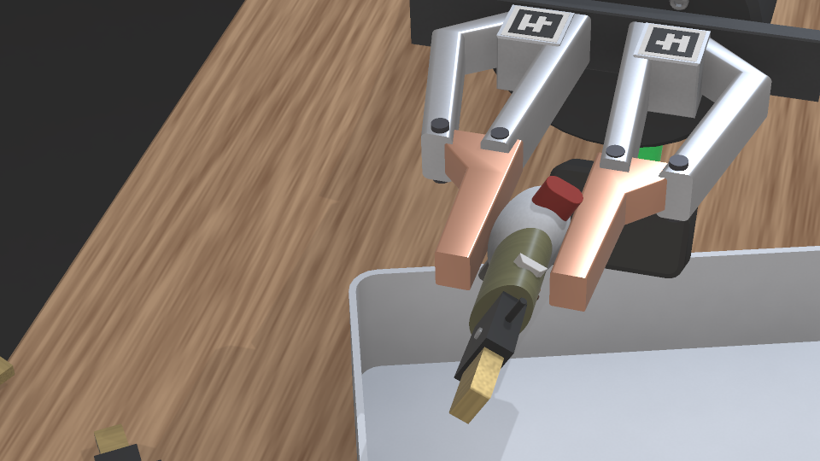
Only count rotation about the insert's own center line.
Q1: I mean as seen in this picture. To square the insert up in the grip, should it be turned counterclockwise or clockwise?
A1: Counterclockwise
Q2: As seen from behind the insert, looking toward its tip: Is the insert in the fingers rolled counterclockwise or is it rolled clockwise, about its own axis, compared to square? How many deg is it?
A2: Counterclockwise, 28°
